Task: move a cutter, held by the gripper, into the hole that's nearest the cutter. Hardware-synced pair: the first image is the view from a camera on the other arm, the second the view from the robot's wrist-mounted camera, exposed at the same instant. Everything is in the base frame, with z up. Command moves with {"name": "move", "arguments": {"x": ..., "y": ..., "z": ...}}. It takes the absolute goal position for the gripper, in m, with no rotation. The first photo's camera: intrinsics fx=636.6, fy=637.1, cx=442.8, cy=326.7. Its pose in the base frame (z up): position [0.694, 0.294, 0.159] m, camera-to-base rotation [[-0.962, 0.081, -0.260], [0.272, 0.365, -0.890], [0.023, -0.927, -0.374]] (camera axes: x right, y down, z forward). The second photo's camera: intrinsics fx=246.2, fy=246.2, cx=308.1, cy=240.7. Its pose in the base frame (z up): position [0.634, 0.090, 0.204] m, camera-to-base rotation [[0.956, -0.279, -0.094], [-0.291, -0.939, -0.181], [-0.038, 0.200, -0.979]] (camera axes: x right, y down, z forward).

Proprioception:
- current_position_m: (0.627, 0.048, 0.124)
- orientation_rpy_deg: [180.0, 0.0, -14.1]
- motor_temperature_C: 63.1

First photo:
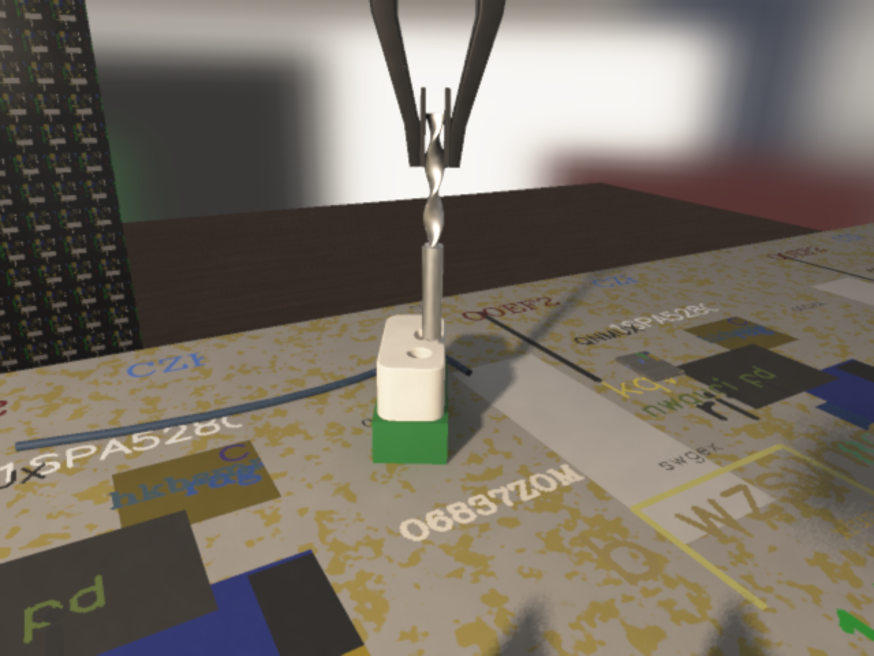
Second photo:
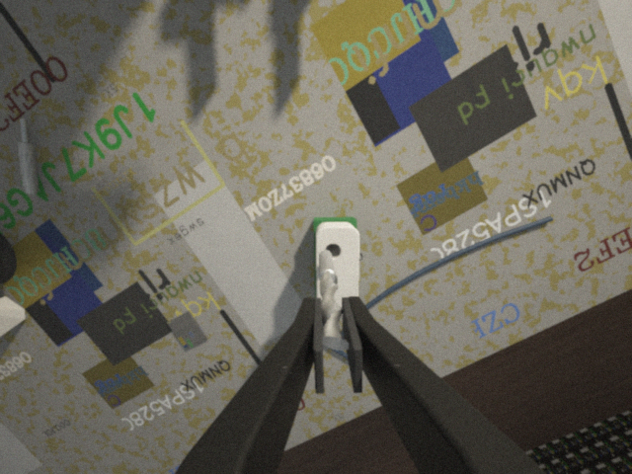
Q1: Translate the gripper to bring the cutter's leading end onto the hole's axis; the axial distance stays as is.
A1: {"name": "move", "arguments": {"x": 0.632, "y": 0.048, "z": 0.124}}

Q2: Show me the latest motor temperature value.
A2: 63.1 C

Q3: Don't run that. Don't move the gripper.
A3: {"name": "move", "arguments": {"x": 0.627, "y": 0.048, "z": 0.124}}
